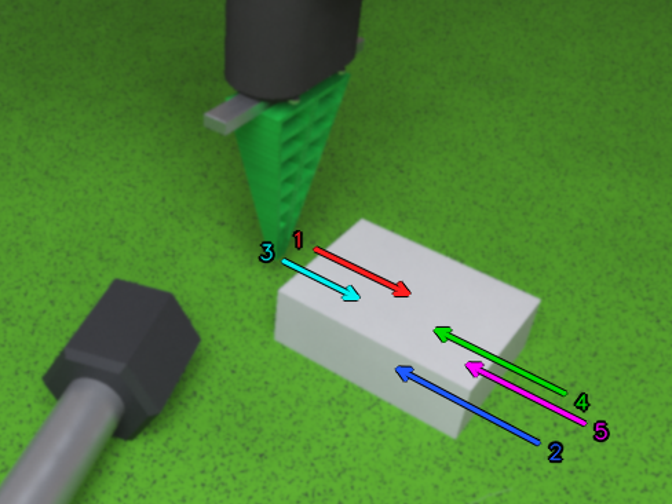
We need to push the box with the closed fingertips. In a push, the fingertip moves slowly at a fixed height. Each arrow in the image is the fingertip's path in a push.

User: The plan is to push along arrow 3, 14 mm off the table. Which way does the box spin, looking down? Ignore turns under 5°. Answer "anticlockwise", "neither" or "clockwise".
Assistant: neither
